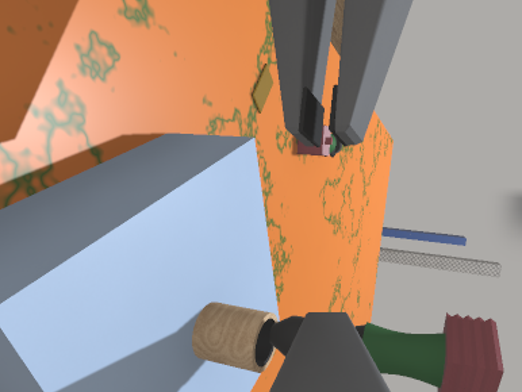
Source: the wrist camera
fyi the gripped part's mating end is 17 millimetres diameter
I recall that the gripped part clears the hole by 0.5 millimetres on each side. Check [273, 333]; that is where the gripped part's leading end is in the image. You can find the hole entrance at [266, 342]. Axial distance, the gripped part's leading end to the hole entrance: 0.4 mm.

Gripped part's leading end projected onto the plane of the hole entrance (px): [272, 333]

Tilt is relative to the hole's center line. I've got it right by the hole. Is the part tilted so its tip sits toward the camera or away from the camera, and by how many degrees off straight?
Tip toward the camera, 3°
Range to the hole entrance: 16.0 cm
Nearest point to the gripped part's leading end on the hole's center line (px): [267, 342]
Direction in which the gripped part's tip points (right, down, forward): [-0.97, -0.11, 0.23]
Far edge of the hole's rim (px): [274, 343]

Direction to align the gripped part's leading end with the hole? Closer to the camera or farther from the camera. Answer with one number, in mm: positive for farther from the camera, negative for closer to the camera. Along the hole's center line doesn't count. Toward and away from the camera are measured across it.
-4.0

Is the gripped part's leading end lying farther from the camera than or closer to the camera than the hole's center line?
Farther

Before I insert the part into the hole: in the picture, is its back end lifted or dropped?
Lifted

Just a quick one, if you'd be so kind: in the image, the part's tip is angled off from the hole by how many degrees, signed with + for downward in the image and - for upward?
+3°
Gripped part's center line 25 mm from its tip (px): [332, 342]
